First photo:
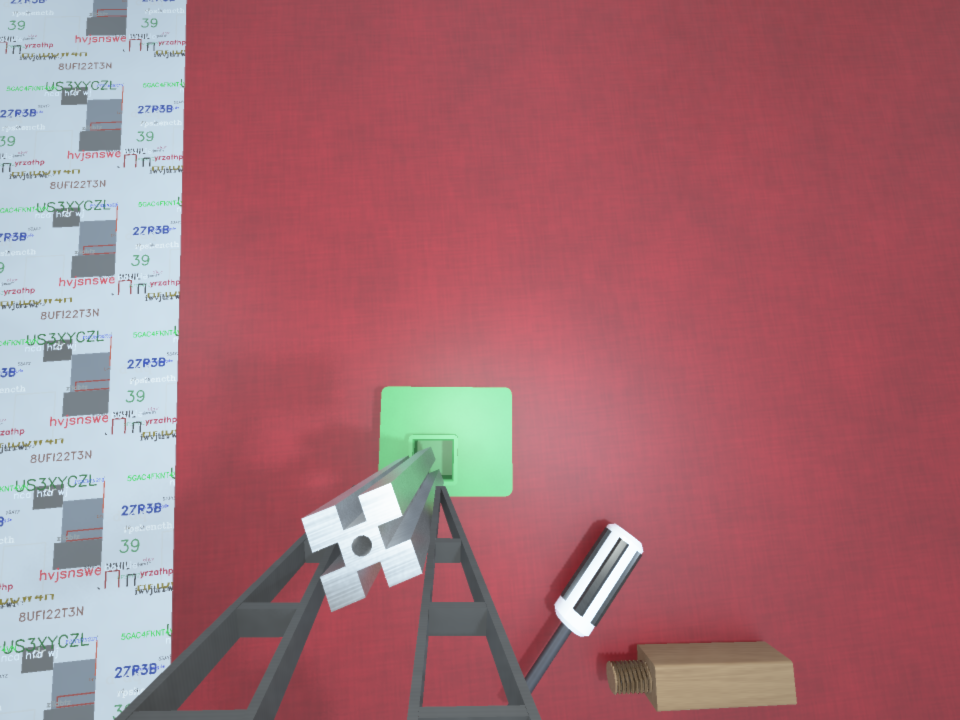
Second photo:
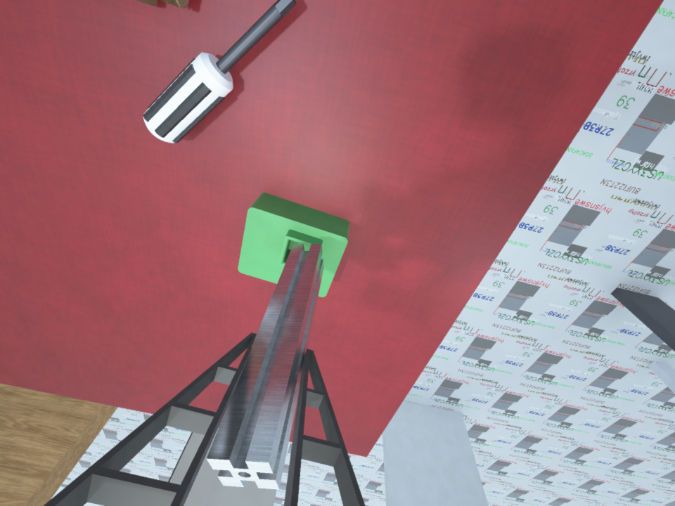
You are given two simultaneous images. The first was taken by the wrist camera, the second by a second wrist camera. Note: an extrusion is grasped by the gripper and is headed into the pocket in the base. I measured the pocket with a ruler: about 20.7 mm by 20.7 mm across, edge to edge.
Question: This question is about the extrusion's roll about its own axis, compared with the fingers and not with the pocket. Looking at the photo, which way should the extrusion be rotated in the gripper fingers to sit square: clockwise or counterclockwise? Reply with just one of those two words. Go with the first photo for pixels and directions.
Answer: clockwise
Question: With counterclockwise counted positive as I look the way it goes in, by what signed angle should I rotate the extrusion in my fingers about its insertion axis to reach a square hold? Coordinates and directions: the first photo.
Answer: -22°
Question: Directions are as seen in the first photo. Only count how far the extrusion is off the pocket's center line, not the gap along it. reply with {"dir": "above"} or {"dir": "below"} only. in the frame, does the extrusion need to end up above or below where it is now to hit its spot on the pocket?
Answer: {"dir": "above"}
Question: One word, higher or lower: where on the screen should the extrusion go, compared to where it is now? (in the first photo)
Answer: higher
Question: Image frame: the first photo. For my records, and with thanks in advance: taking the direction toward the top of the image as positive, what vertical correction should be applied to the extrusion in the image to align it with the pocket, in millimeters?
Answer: +5 mm
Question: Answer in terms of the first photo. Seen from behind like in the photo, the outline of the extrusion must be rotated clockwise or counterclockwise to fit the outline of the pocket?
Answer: clockwise
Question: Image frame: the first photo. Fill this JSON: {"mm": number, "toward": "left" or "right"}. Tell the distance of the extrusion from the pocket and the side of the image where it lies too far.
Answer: {"mm": 7, "toward": "left"}
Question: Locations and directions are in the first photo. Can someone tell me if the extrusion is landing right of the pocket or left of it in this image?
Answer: It's landing left of it.
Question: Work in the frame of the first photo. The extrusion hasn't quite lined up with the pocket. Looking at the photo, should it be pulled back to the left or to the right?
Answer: It should be pulled back to the right.
